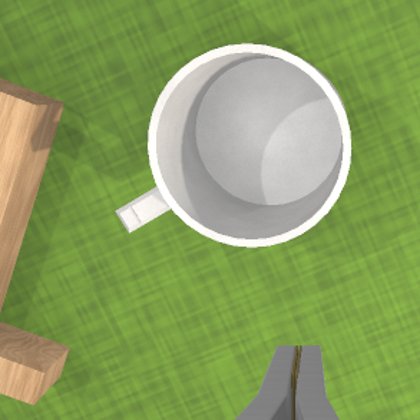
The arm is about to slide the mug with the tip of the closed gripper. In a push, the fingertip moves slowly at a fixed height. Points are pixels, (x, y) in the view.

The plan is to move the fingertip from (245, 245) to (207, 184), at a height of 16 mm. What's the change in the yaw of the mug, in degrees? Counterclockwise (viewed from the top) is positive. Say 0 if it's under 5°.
-17
